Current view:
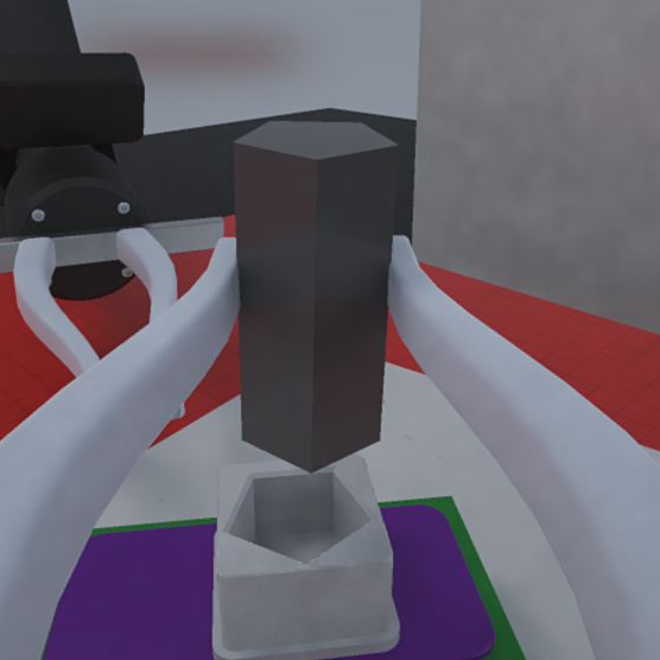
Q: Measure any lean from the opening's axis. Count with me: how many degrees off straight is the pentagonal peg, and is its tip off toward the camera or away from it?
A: 3.5 degrees, away from the camera.
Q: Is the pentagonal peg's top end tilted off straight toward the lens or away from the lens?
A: Toward the lens, 3.5 degrees.
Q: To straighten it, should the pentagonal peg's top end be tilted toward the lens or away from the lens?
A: Away from the lens, 3.5 degrees.
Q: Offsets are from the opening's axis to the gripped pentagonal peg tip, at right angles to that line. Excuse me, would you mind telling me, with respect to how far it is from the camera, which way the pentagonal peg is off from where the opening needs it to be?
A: Too near the camera
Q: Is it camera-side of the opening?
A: Yes.
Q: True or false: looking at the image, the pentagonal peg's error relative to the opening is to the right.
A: True
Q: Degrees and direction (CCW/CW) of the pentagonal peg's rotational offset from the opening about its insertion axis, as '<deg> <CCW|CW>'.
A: 6.3 CW
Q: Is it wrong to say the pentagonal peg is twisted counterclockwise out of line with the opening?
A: Yes
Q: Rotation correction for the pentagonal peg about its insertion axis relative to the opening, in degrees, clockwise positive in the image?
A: -6.3
